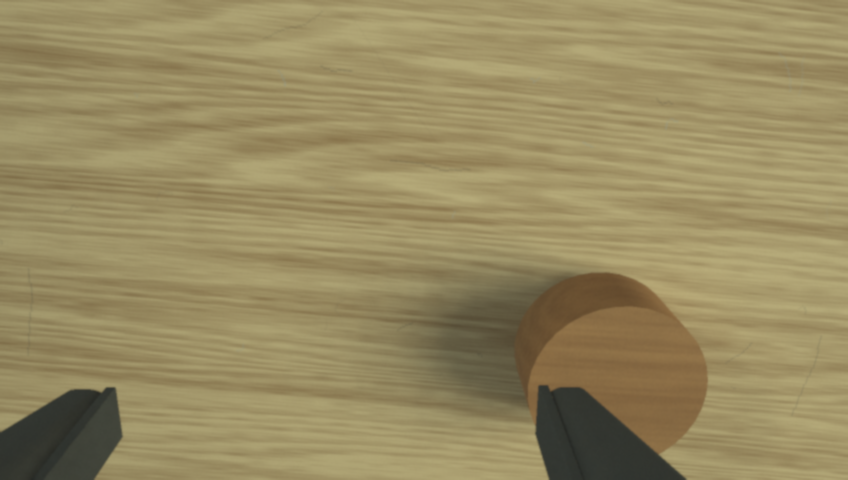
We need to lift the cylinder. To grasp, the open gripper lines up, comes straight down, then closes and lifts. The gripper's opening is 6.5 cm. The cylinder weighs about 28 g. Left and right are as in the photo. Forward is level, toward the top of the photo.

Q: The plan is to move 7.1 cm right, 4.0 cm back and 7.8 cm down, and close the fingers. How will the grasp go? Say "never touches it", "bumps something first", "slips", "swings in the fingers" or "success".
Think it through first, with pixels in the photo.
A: Open fingertips: (501, 383) and (732, 382)
Their height above the table: 1.7 cm
Way in: clear.
The fingers overlap it by 0.8 cm from their tips.
Width at the pads: 4.7 cm
Once gripped, the pads press on it head-on.
Weight: about 28 g
Center of mass: (605, 367), 0.3 cm horizontally from the middle of where it's gripped
The pads can hold that.
Answer: success

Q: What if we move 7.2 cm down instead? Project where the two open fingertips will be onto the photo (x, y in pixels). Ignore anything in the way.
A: (230, 257) and (487, 256)

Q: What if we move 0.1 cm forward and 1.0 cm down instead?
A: (143, 376) and (526, 374)
